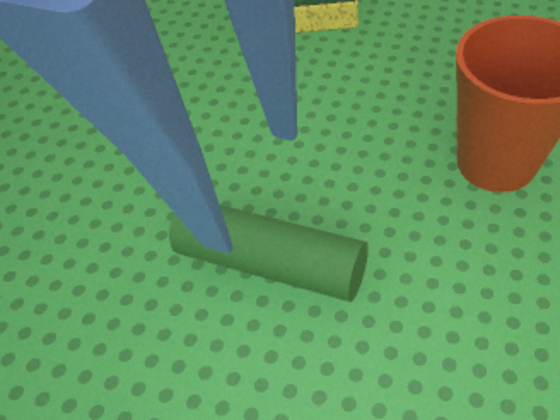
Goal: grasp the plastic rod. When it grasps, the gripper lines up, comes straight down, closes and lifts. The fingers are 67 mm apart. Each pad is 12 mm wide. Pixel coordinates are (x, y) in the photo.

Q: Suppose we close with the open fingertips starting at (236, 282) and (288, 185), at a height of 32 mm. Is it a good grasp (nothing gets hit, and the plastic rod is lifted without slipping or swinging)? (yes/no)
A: no
